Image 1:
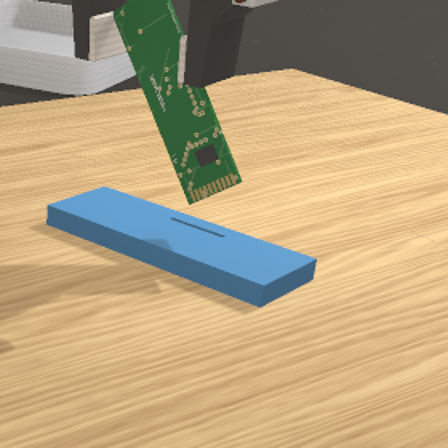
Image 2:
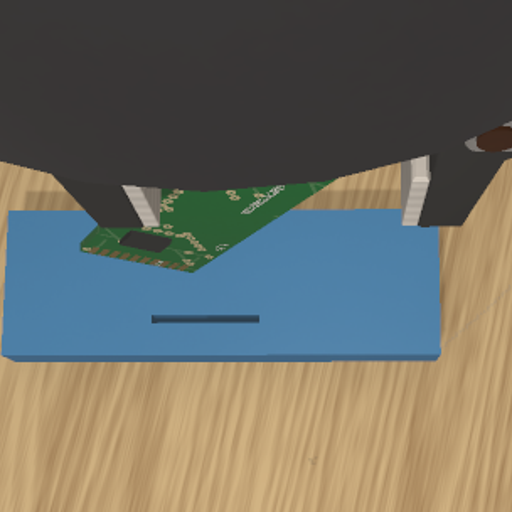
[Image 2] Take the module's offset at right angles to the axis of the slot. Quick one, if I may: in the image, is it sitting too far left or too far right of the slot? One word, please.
left
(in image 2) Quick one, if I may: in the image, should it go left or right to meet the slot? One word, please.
right
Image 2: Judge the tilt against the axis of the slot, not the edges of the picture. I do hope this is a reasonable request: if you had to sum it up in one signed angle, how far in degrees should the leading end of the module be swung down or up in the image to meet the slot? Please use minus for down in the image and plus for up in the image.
+2°
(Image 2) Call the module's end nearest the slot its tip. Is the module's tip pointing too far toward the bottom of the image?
Yes
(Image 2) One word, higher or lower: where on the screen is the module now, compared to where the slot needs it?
higher
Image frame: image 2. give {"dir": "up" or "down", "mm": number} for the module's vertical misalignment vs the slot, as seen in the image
{"dir": "up", "mm": 7.7}
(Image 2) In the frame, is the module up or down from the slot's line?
It's up from the line in the frame.
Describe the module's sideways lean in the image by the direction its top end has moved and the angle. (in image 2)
Right, 34°
